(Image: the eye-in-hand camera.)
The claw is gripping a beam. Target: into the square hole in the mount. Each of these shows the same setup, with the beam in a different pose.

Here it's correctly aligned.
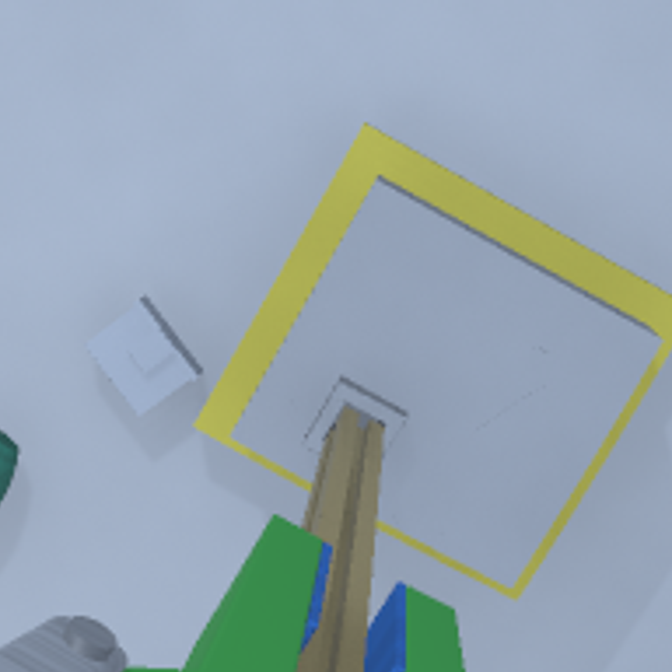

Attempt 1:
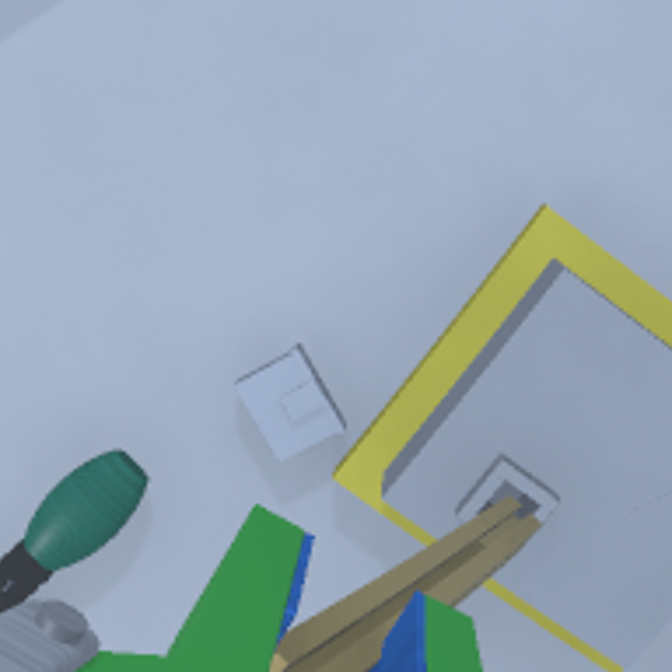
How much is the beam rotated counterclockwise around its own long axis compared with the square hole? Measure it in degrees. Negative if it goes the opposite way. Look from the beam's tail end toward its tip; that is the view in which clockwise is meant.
-1
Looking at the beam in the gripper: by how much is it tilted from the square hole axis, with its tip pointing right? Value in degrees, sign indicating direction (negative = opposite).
14
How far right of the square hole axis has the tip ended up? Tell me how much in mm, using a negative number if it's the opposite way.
0
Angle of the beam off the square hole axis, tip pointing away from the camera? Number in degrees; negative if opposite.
13
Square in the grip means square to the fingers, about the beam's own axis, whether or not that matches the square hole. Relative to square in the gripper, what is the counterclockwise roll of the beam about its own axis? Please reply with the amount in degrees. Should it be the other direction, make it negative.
-9
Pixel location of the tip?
(512,525)
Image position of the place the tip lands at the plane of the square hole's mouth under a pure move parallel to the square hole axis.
(508,509)

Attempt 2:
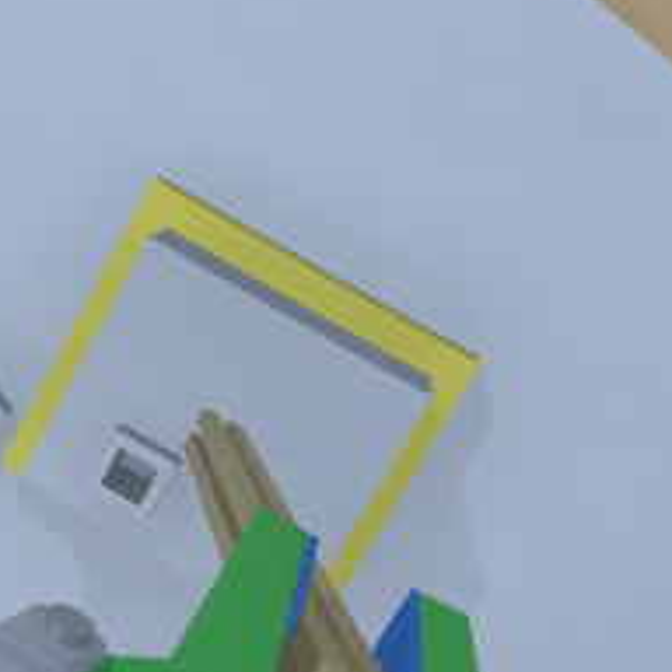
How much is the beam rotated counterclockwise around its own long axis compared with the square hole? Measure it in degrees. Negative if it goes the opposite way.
0
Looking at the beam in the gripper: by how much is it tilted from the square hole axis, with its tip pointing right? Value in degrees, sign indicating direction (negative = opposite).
-15
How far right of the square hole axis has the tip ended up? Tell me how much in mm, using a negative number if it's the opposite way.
22
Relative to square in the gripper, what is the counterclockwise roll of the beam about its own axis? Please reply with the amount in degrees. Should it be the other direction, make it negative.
1
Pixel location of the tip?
(212,436)
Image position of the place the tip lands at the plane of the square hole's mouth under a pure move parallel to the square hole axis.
(220,423)

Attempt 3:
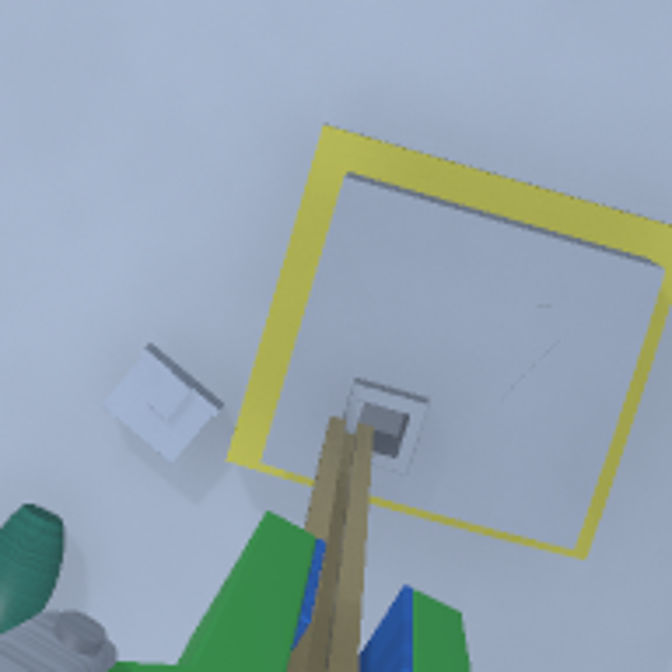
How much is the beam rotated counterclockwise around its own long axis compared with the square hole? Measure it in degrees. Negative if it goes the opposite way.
2
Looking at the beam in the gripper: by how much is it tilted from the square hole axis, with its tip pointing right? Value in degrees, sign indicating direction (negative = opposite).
-1
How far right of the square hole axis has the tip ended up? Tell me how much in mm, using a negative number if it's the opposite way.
-8
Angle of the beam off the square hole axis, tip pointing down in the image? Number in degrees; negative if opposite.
1
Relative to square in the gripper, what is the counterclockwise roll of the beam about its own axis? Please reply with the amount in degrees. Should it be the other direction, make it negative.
15
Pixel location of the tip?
(346,441)
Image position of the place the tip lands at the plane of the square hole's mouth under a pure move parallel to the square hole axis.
(346,441)

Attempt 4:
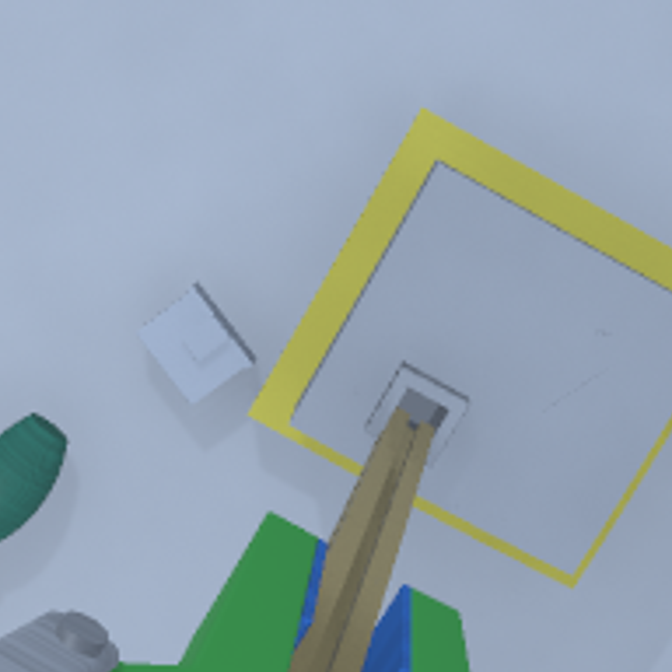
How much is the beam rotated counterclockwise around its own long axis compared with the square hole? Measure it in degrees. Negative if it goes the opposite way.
0
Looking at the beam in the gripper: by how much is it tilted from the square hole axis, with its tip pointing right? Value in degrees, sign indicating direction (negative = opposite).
5
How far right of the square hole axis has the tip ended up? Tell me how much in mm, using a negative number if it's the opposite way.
-3
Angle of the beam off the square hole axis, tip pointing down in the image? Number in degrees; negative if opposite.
0
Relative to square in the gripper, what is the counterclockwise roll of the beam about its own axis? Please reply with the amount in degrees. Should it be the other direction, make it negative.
0
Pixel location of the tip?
(405,435)
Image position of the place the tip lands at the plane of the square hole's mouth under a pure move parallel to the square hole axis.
(405,435)

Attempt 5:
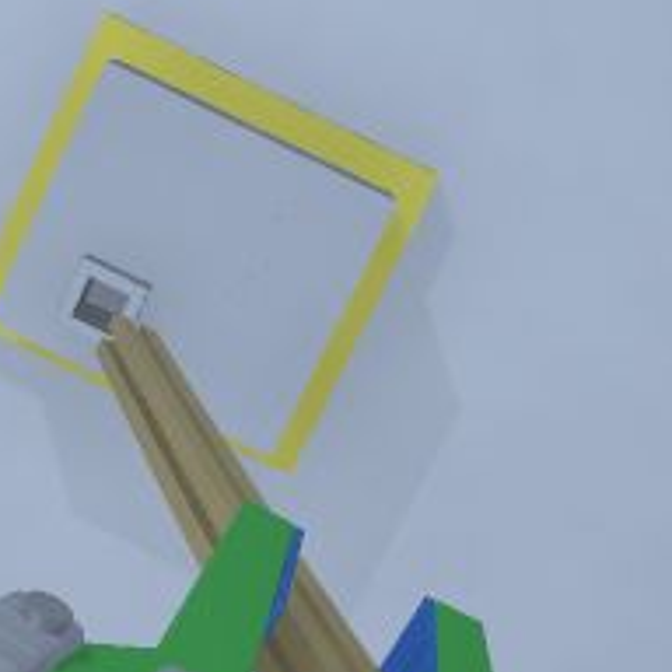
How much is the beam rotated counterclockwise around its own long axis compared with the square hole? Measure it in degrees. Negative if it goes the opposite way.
-3
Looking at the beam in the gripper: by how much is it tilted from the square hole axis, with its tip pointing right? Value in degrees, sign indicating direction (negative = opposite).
-19
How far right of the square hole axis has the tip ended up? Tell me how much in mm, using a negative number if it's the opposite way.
9
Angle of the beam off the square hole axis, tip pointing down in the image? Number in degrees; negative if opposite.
-8
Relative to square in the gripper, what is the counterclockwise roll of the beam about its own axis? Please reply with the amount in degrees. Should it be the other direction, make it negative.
1
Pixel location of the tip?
(125,340)
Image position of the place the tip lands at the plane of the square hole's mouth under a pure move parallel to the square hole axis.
(138,320)

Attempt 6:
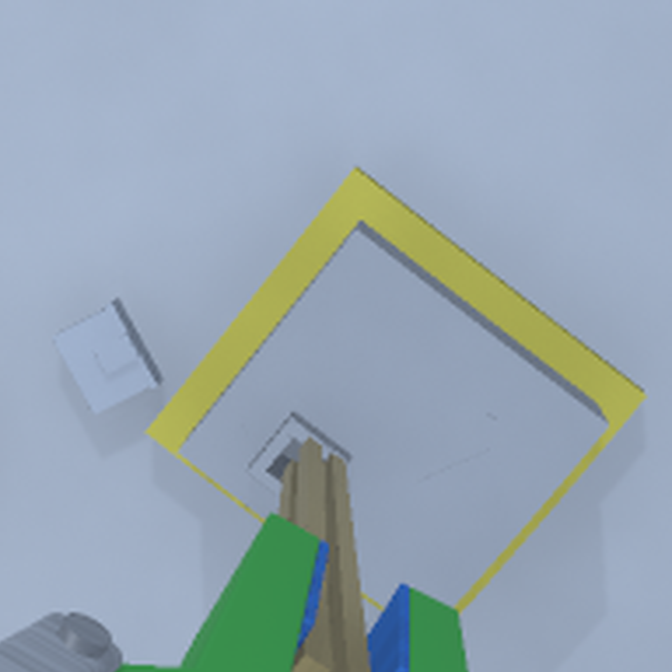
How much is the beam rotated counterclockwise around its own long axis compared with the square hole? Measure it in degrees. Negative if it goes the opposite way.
3
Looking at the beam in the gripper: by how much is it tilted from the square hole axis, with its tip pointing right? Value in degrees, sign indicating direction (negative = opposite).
-3
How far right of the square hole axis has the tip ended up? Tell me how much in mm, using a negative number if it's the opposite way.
3
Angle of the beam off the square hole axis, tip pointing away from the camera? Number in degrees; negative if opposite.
5
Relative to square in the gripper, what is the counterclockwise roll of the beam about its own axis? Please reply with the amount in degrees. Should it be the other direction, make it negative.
-6
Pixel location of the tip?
(314,466)
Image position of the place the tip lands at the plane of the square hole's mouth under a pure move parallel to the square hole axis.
(317,455)
